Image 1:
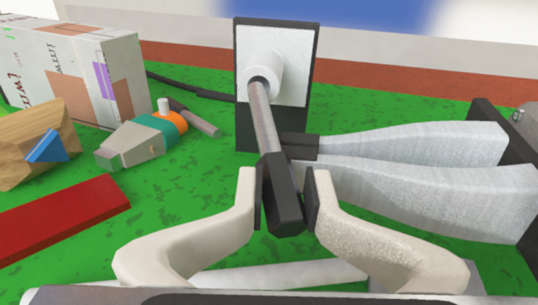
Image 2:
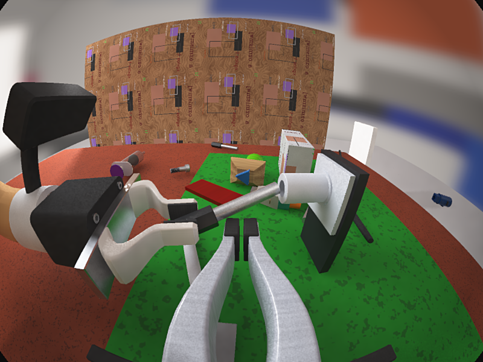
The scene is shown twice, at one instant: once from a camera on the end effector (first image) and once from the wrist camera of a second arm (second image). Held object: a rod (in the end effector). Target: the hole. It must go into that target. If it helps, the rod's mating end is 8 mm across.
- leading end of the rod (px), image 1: (255, 89)
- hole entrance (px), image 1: (258, 86)
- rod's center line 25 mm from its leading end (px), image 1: (265, 129)
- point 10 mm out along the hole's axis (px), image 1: (255, 95)
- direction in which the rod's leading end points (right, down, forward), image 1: [-0.18, -0.76, 0.62]
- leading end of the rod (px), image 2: (276, 187)
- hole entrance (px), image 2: (281, 188)
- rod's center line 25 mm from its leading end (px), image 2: (240, 204)
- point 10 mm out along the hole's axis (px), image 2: (266, 188)
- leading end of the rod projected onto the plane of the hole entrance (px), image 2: (281, 187)
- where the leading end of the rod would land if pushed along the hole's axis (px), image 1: (256, 86)
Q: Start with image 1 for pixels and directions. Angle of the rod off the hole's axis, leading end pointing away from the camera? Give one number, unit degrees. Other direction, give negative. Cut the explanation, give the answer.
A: -10.8
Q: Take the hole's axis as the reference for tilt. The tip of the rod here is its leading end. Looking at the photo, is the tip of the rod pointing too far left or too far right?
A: It's pointing too far left.
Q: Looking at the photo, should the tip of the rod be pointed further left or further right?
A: It should be pointed further right.
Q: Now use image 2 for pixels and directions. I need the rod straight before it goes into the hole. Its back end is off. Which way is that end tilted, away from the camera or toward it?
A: Toward the camera.
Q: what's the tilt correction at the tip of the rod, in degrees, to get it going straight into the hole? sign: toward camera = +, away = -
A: +7.6°
